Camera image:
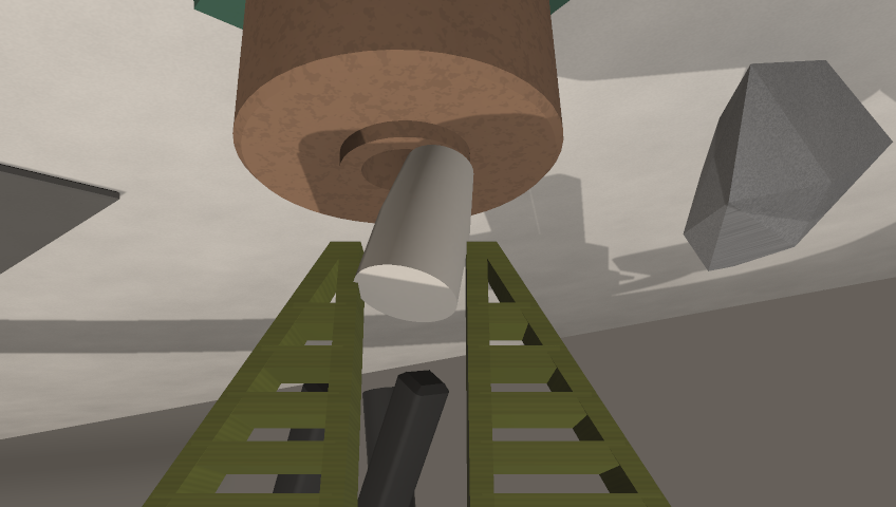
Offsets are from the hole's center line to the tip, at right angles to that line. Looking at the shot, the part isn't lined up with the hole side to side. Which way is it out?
Right
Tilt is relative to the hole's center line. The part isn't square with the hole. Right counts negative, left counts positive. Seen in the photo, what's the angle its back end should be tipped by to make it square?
-13°
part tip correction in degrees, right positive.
-13
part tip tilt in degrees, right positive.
13
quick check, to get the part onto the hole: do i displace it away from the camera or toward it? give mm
away from the camera, 6.4 mm
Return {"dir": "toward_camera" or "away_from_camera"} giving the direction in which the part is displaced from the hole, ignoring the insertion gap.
{"dir": "toward_camera"}
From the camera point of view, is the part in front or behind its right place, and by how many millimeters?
In front, 6.4 mm
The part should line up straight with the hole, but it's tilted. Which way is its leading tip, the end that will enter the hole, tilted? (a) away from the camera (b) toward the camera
a
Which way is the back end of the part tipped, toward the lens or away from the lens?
Toward the lens
